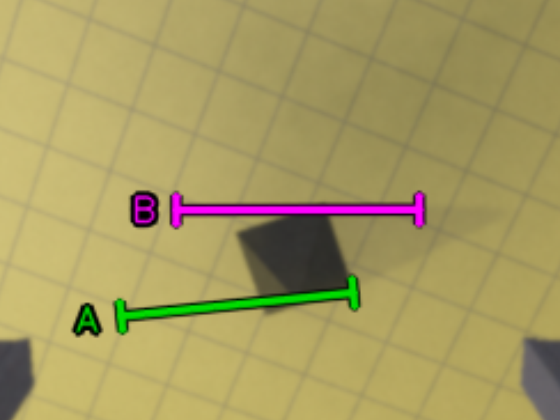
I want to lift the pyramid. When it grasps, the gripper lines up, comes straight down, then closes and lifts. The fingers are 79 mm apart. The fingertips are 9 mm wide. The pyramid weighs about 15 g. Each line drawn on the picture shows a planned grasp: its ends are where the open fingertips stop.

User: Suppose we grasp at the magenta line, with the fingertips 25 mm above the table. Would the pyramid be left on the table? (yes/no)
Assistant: yes
